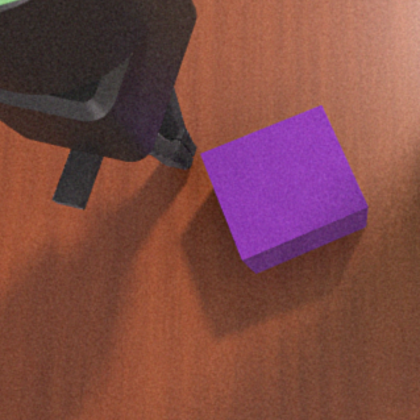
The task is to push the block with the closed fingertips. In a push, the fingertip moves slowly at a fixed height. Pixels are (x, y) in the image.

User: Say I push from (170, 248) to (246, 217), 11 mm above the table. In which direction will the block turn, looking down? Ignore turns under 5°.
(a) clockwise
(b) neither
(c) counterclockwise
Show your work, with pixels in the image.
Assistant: In the image, it goes mostly right.
The center of mass is at (287, 192). Projected to the push's height, it's at (289, 197).
The push's line passes through the center of mass.
Pushing right, through the center of mass, slides it with almost no turn.
Answer: b
